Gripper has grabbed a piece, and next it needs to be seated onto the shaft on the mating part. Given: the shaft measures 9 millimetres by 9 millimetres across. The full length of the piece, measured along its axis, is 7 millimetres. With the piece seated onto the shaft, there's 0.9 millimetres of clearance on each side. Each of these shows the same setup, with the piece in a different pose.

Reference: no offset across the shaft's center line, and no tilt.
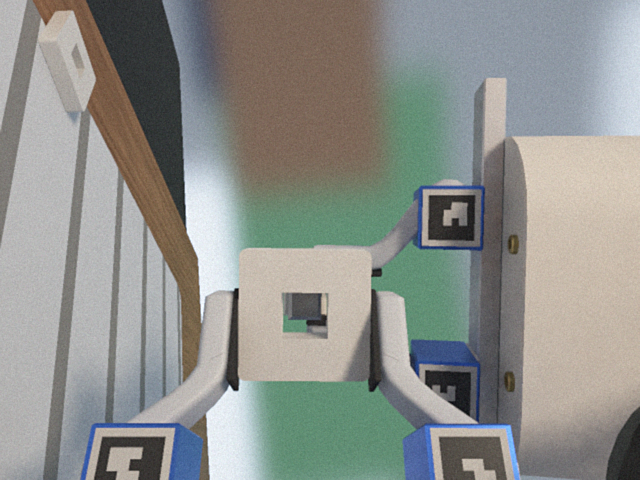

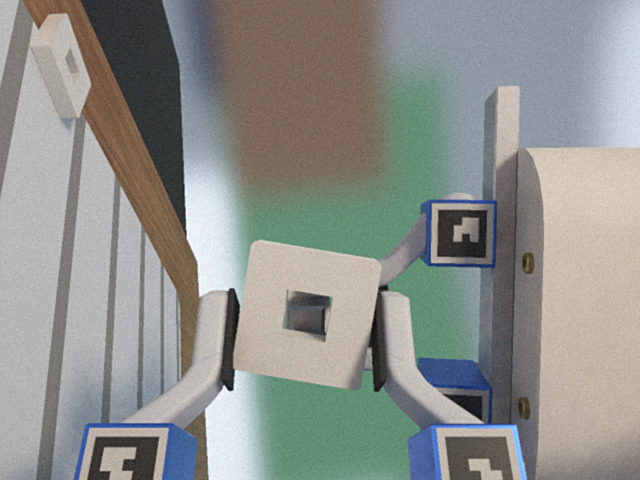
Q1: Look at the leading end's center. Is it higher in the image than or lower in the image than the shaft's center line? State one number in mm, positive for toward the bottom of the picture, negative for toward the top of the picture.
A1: -4.0

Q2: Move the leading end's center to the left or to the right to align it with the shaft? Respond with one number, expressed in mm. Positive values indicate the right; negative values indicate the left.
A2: +0.1

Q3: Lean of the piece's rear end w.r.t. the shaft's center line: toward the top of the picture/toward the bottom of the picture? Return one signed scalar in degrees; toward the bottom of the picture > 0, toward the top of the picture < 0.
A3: 0

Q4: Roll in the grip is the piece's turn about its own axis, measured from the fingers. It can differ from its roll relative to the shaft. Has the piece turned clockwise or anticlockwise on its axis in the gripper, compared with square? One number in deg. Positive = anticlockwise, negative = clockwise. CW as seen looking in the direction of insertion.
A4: -9

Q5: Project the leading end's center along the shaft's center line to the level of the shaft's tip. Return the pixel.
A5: (307, 308)

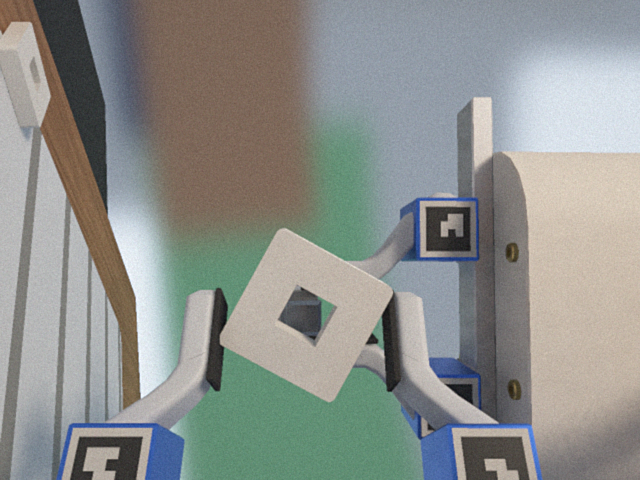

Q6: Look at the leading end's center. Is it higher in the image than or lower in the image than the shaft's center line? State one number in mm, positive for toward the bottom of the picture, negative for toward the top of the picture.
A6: -2.4

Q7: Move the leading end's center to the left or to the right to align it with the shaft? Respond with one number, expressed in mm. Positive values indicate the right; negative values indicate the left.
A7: +0.3

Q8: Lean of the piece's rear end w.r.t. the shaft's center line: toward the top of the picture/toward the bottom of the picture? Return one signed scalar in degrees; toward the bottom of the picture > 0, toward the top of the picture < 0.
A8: +5

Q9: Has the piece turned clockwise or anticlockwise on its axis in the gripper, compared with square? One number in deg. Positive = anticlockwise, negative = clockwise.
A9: -28

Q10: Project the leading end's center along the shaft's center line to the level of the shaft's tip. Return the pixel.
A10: (303, 309)

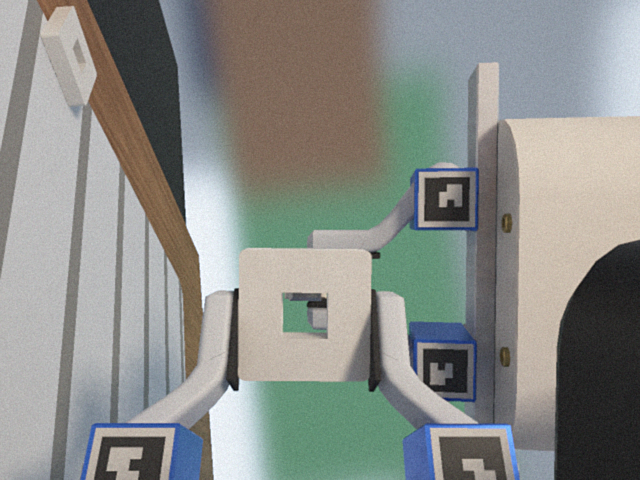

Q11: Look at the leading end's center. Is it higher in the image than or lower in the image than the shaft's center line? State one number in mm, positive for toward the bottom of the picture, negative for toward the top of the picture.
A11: +4.6

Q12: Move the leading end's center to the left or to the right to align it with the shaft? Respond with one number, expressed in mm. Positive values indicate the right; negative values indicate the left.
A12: +0.1

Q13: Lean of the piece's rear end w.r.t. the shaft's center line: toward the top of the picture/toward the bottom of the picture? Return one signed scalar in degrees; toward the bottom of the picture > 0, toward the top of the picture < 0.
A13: 0

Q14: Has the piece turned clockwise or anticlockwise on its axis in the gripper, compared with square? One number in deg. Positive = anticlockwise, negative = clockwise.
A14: 0

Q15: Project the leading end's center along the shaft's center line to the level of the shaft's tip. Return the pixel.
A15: (305, 301)
